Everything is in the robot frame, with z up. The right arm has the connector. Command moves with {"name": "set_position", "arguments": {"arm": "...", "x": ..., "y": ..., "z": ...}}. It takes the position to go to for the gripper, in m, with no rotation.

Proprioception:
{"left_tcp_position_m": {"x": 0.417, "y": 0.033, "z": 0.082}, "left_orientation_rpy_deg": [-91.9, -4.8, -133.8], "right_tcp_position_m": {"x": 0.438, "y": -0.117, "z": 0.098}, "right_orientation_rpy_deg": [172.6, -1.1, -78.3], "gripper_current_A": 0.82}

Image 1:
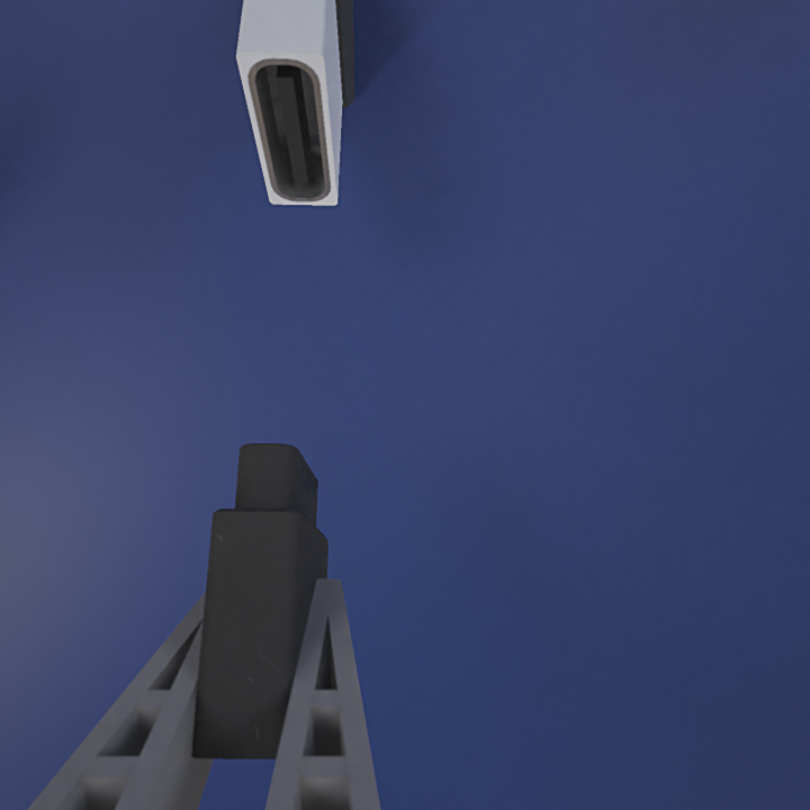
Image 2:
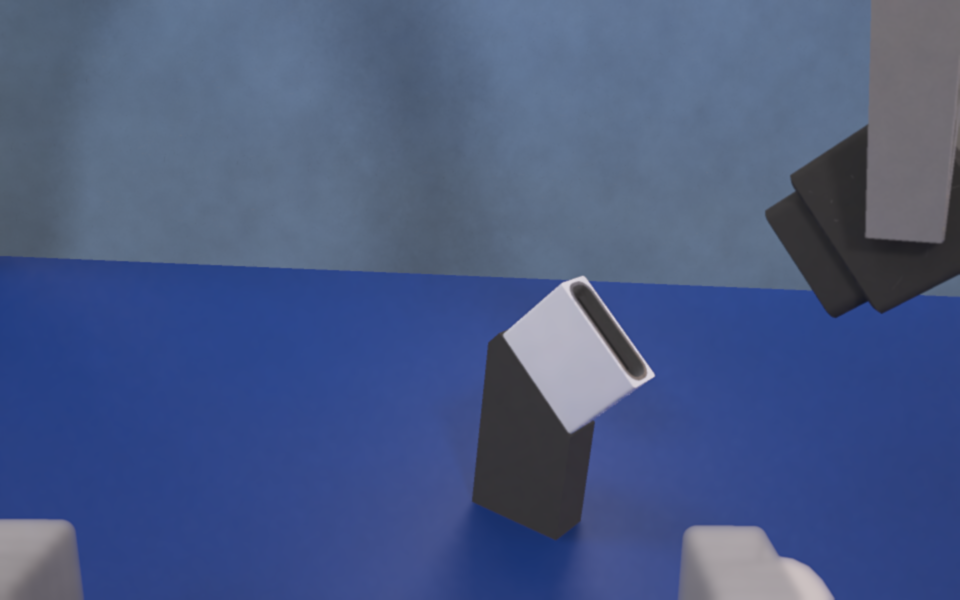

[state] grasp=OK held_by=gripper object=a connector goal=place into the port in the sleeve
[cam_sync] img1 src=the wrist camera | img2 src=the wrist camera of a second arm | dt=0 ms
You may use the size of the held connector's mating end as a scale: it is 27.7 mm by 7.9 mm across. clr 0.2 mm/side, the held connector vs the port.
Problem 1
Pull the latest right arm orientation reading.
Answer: [172.6, -1.1, -78.3]

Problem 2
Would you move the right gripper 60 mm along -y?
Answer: {"name": "set_position", "arguments": {"arm": "right", "x": 0.438, "y": -0.177, "z": 0.098}}
